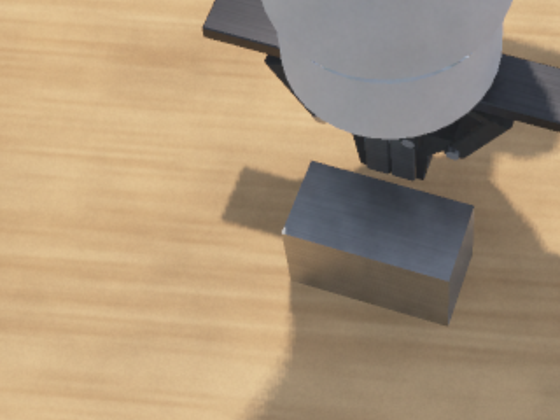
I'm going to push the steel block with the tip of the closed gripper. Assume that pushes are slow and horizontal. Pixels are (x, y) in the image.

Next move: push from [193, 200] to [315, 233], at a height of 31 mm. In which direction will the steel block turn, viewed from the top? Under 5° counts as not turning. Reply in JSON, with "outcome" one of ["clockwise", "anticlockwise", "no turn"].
{"outcome": "anticlockwise"}
